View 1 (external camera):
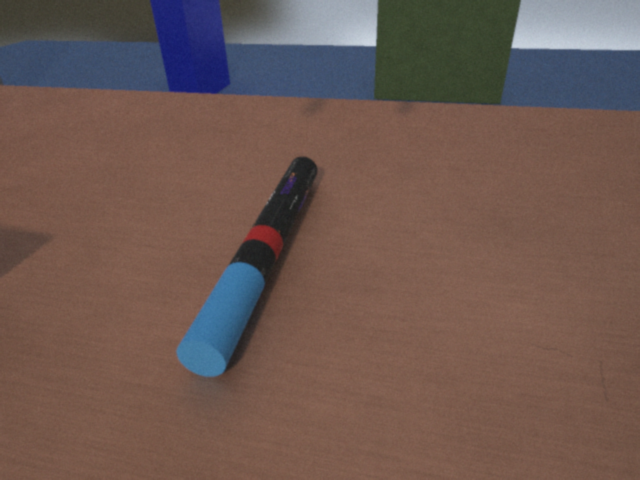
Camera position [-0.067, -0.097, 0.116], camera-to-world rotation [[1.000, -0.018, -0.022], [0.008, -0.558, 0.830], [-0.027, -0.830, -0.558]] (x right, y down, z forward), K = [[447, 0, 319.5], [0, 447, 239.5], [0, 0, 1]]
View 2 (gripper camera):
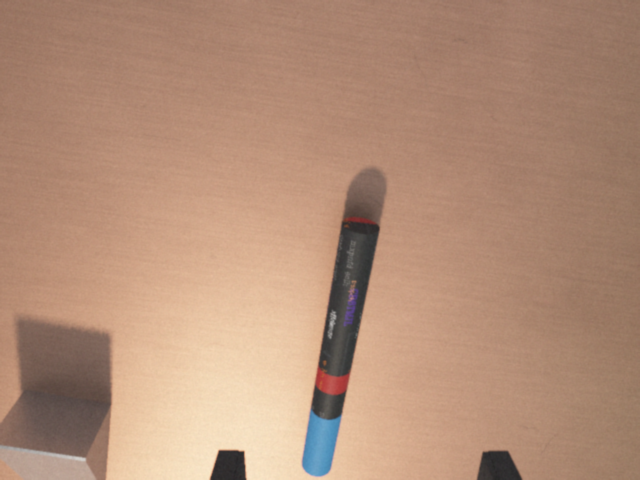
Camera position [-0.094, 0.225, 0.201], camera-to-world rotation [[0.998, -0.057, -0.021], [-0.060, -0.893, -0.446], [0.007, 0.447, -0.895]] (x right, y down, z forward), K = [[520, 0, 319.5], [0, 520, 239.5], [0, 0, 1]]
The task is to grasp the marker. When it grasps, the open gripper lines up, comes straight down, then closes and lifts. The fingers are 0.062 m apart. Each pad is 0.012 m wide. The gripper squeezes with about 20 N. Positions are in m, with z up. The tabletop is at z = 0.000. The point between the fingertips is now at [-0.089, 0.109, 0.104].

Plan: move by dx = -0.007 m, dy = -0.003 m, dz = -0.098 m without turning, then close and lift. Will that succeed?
Yes
